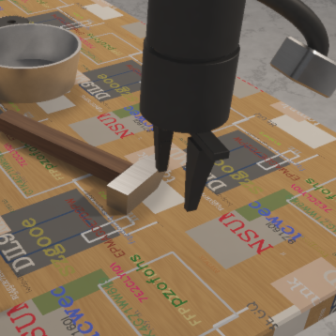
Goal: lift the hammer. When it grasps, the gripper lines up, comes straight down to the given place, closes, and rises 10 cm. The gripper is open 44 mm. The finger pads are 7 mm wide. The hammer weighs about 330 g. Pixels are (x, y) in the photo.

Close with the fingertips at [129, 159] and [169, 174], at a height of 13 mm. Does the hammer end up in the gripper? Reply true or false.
true
